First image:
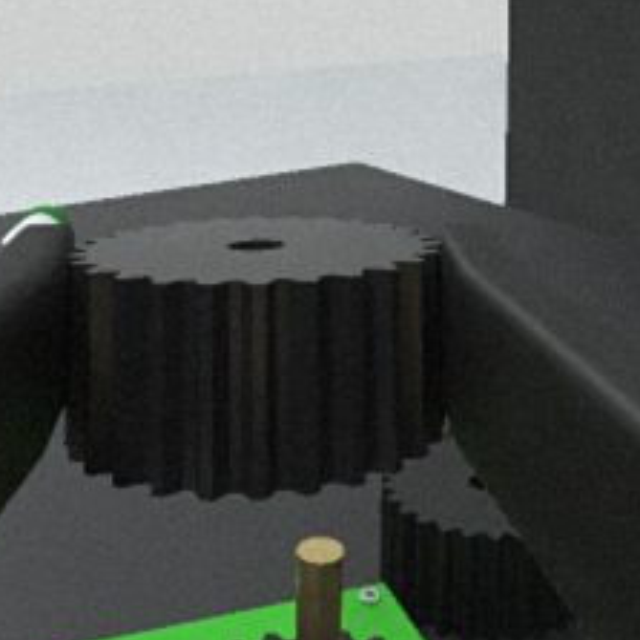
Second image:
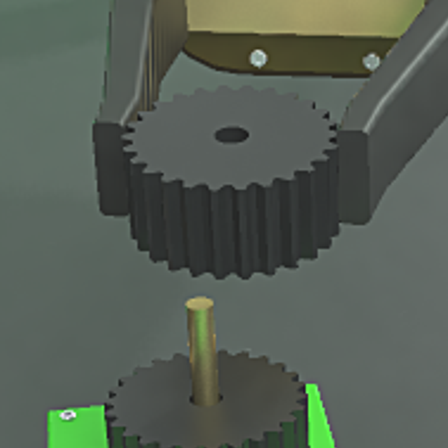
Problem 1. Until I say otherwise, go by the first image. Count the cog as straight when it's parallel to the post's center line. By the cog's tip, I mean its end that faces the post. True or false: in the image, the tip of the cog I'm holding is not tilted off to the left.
True

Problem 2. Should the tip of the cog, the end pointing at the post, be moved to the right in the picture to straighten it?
No

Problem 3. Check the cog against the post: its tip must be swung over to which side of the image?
Left

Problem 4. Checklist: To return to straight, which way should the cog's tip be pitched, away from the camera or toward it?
The tip should be pitched 6° away from the camera.

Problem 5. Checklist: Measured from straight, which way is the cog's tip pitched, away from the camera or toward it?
The tip is pitched 6° toward the camera.

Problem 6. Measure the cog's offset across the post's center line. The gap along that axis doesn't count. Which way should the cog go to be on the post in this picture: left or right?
right

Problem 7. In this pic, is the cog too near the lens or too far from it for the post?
Too near
